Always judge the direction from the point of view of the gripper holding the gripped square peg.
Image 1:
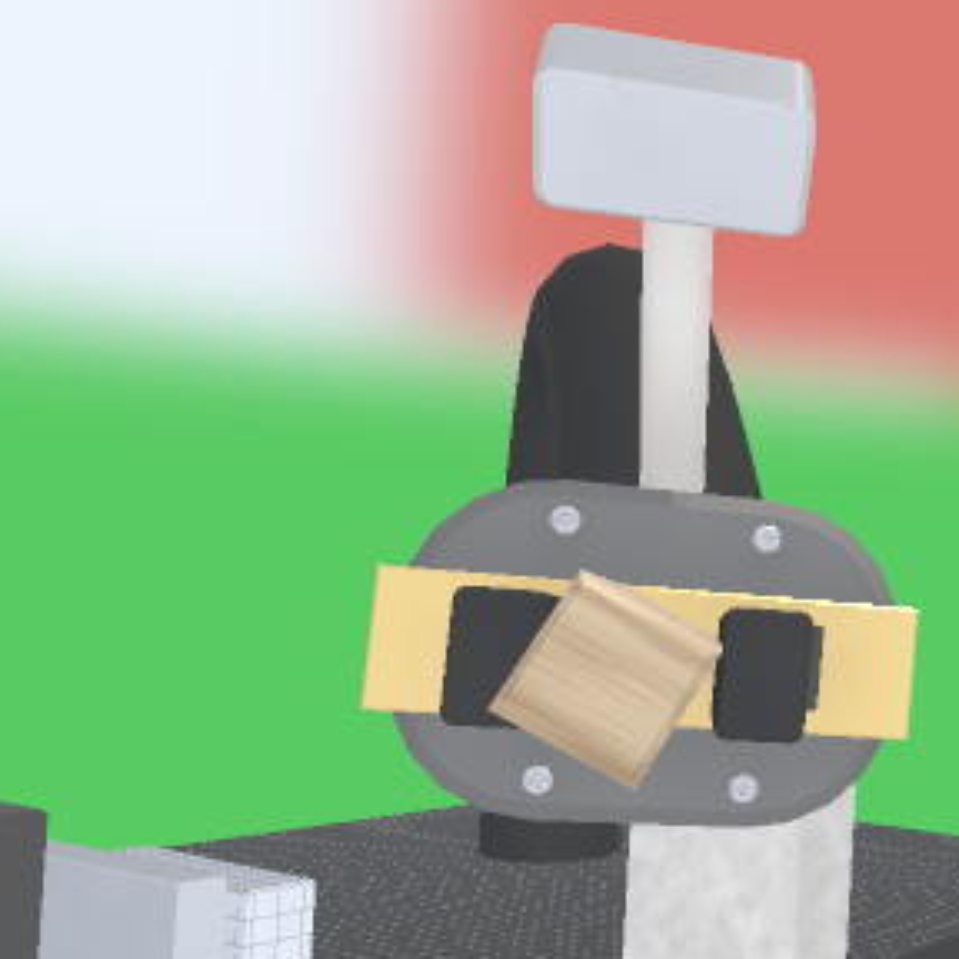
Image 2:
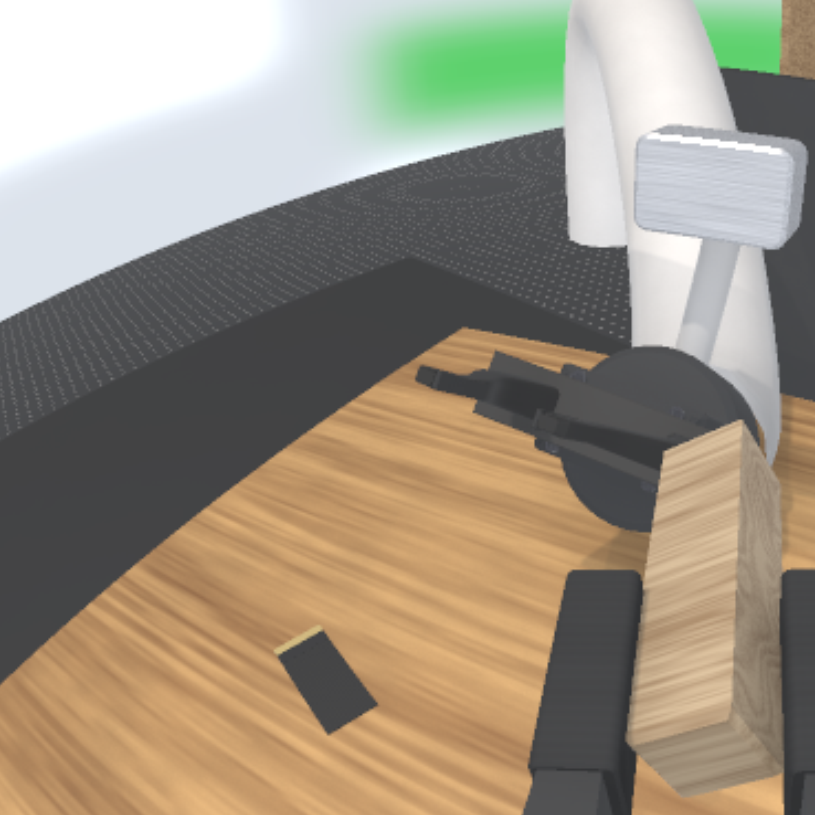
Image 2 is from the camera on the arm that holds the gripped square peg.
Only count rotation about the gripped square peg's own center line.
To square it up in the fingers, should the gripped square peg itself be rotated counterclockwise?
No
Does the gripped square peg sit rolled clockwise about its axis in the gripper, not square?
No
